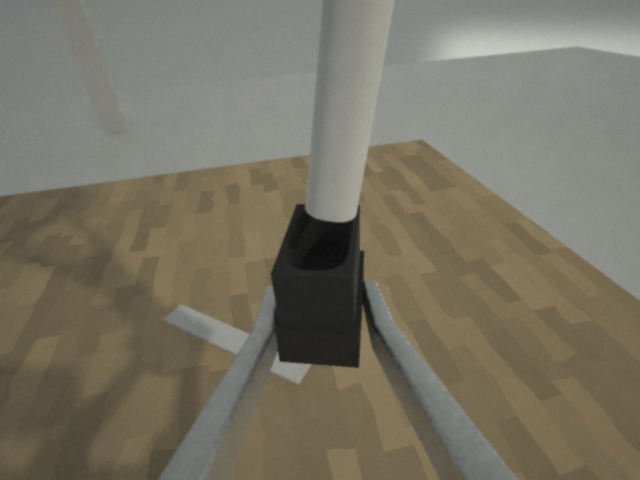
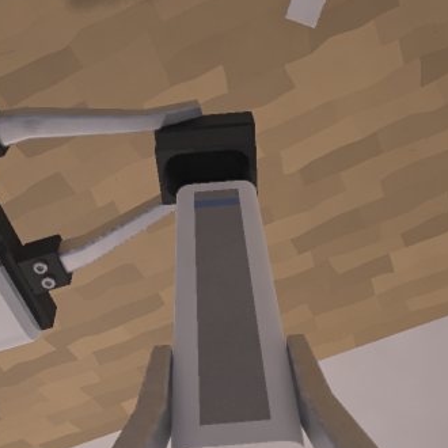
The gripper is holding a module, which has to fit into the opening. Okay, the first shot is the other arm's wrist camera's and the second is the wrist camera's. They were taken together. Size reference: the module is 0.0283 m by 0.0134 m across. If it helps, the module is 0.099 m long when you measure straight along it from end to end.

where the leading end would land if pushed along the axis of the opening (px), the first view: [335, 229]
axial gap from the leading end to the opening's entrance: 12 mm
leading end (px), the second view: [216, 198]
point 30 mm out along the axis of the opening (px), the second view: [209, 210]
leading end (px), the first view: [334, 194]
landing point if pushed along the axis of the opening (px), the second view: [215, 185]
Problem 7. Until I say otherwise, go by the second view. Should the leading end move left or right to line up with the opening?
left
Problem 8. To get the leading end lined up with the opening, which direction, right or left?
left
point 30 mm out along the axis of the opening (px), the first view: [313, 134]
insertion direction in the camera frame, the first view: [0.06, 0.82, 0.57]
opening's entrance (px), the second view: [207, 175]
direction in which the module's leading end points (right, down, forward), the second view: [-0.06, -0.69, 0.73]
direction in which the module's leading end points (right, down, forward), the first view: [-0.09, 0.81, 0.59]
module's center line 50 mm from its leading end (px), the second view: [224, 297]
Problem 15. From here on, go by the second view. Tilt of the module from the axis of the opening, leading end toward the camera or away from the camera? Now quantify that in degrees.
toward, 9°
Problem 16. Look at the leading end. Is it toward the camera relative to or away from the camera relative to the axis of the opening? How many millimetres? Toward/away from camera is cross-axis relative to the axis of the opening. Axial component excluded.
away, 4 mm
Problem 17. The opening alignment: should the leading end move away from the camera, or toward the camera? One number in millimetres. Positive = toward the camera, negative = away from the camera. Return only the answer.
4
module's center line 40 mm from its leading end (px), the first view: [355, 31]
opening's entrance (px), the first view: [320, 234]
